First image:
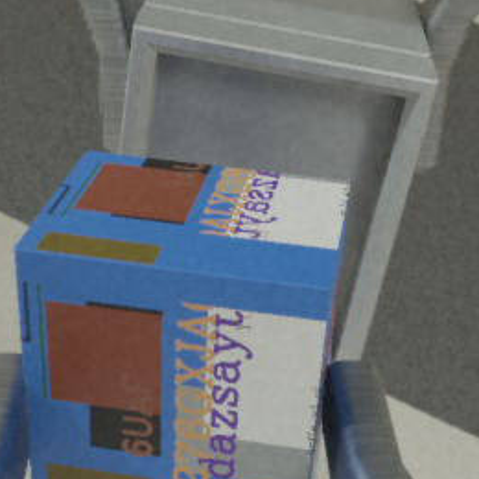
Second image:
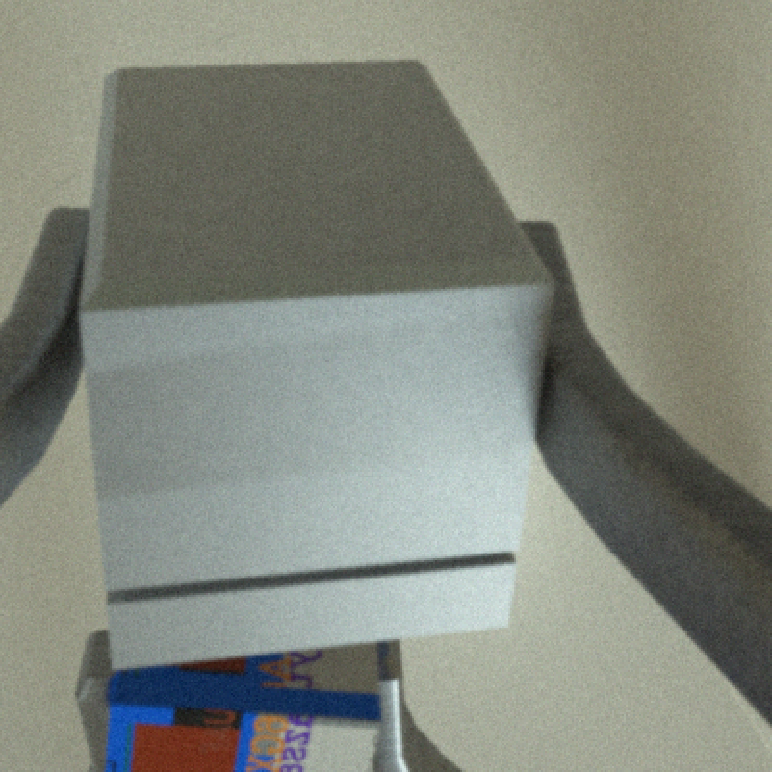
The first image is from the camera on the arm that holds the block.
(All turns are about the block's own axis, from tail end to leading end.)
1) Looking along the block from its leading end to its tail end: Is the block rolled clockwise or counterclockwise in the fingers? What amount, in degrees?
0°

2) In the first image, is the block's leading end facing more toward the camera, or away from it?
away
